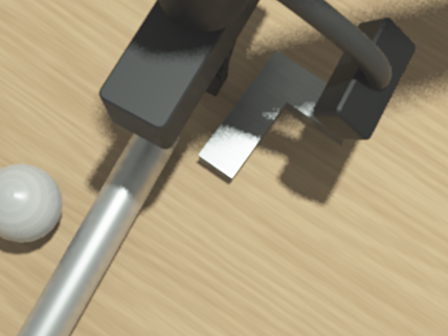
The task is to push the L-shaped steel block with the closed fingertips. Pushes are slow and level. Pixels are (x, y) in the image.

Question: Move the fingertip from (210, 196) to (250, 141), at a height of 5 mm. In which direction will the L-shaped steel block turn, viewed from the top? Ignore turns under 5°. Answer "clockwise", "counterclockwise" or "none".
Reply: none
